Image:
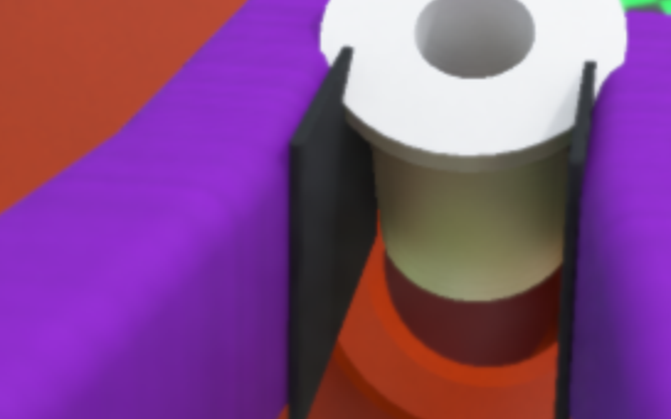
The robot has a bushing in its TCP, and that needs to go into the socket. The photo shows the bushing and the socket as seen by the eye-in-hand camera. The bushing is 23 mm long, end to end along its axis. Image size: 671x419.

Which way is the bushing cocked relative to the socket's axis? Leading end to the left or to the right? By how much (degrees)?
right, 9.8°

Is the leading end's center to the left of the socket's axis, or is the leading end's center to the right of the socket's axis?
left

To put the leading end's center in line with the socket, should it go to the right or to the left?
right

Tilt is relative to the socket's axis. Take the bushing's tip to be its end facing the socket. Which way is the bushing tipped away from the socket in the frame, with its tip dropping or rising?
dropping

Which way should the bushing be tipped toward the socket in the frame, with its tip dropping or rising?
rising

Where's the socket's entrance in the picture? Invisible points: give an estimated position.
(493, 257)

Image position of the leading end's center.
(479, 215)

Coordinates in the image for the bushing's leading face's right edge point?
(578, 210)

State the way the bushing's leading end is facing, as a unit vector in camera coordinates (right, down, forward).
[-0.08, 0.67, 0.74]

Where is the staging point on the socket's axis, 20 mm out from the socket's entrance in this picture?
(532, 217)

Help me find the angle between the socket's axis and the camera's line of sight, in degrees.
13.0°

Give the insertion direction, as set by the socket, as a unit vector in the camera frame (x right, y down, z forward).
[-0.27, 0.31, 0.91]

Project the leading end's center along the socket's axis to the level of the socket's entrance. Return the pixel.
(444, 257)

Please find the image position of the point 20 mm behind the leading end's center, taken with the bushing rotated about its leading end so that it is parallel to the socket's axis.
(523, 162)
